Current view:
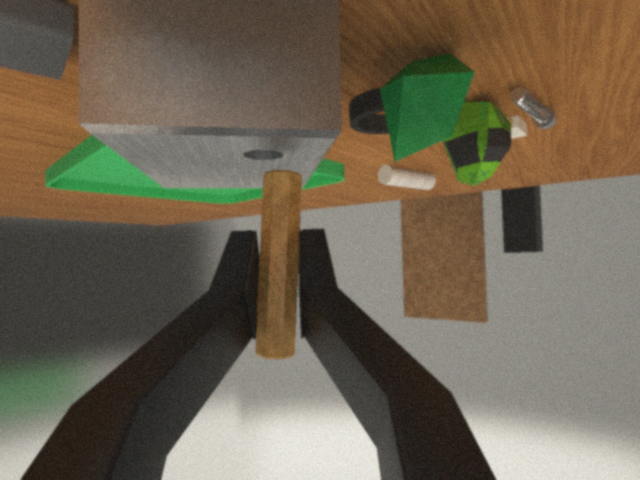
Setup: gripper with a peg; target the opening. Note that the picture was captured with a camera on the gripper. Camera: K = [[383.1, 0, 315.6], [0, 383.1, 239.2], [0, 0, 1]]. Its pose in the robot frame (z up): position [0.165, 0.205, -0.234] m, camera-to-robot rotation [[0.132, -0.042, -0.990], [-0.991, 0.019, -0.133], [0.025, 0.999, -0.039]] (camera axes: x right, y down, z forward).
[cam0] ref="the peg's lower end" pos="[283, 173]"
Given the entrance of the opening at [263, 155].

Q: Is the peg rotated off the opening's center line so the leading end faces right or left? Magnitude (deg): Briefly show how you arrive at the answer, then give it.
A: Leading end at [283, 173]
50 mm back along its center line: [275, 353]
If it were straight, that would be at [287, 352]
The difference has a component of 11.6 px left
At about 3.64 px/mm, that's 11.6 / 3.64 = 3.2 mm
Its rear end leans asin(3.2 / 50) = 4° that way, so its leading end points right
Answer: 4° right

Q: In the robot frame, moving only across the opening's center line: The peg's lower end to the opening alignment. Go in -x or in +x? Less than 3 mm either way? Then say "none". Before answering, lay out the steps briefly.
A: Move right ≈ -5.4 mm, along [0.03, -1.00, 0.00]
Move away from the camera ≈ -1.9 mm, along [-1.00, -0.03, 0.00]
x: -5.4 × 0.03 + -1.9 × -1.0 = 1.7 mm
Answer: none

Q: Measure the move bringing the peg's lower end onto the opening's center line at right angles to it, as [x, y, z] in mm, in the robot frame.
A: [1.7, 5.4, 0.0]

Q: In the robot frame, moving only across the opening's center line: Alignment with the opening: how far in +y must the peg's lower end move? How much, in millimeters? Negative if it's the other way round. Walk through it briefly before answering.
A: Move right ≈ -5.4 mm, along [0.03, -1.00, 0.00]
Move away from the camera ≈ -1.9 mm, along [-1.00, -0.03, 0.00]
y: -5.4 × -1.0 + -1.9 × -0.03 = 5.5 mm
Answer: 5.5

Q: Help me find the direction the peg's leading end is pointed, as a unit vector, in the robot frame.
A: [0.00, -0.06, -1.00]

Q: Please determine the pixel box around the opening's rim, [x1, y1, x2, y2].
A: [243, 149, 283, 160]

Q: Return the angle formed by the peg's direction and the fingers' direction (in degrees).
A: 49

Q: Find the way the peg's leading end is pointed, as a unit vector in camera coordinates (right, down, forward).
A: [0.04, -1.00, 0.05]

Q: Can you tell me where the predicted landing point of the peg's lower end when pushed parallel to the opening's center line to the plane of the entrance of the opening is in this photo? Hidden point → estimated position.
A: [282, 156]

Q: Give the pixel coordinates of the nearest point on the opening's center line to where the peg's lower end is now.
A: [263, 172]

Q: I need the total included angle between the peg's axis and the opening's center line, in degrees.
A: 4
